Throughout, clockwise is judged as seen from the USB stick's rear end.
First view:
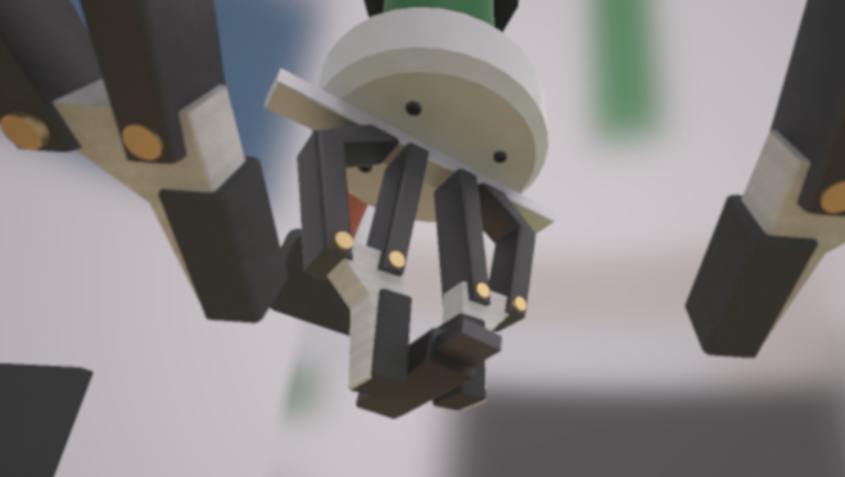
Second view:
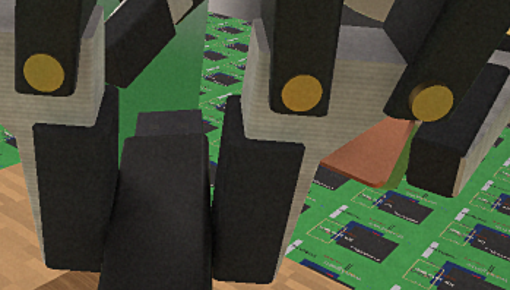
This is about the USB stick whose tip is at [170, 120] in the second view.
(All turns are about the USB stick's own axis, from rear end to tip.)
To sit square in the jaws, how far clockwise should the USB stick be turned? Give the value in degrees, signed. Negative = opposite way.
9
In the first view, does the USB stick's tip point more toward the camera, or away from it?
Toward
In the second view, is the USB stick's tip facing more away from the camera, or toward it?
Away
